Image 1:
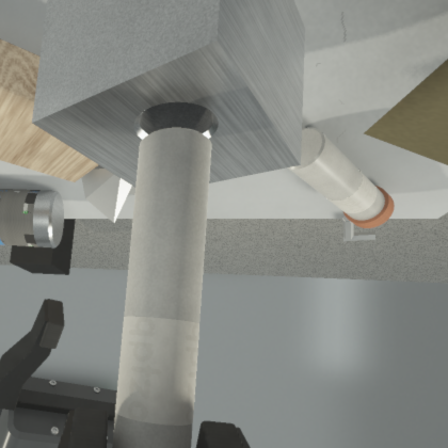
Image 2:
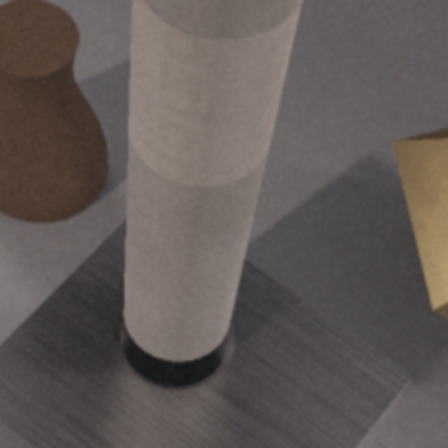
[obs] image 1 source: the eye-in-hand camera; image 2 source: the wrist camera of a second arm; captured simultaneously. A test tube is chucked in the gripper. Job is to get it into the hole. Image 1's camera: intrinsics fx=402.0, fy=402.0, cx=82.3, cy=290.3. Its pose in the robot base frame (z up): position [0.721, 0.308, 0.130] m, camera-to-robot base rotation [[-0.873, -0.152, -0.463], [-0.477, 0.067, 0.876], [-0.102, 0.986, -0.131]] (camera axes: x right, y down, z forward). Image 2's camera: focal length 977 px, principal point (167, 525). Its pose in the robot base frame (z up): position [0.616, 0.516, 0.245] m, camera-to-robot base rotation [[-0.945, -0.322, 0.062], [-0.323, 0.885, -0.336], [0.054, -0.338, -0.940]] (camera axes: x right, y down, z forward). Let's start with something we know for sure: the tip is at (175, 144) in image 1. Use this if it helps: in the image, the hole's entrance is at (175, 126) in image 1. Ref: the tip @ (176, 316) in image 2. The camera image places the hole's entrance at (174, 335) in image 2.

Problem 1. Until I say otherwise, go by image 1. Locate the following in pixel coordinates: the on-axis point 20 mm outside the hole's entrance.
(170, 184)
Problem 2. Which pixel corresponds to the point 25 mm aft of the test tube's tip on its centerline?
(169, 218)
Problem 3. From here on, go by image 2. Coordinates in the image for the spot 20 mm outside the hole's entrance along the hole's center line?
(180, 283)
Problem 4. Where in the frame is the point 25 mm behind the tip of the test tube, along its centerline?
(185, 247)
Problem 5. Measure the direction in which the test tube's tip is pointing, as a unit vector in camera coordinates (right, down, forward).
[-0.06, 0.32, 0.94]
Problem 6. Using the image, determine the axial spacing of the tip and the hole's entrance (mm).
6 mm
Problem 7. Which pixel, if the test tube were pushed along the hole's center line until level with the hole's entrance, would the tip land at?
(175, 332)
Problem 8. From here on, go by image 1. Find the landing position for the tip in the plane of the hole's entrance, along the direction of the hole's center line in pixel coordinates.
(176, 125)
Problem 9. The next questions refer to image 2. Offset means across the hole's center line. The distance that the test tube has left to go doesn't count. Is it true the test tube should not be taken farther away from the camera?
Yes
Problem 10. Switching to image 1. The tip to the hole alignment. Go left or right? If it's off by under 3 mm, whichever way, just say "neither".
neither
